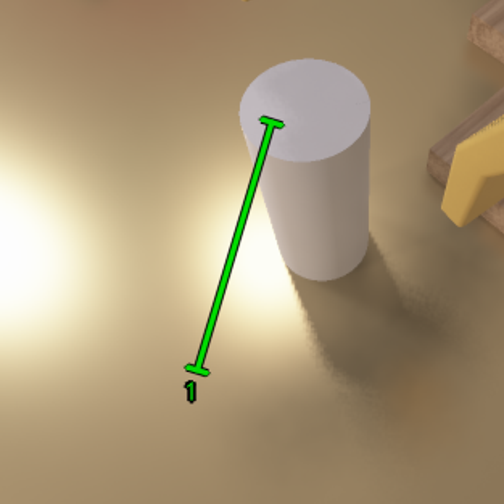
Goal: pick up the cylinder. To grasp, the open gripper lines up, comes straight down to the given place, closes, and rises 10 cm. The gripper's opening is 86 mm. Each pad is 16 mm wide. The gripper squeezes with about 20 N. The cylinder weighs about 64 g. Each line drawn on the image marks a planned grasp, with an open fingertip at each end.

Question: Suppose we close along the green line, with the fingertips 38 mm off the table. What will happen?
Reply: A finger catches its edge, and pushes it aside.
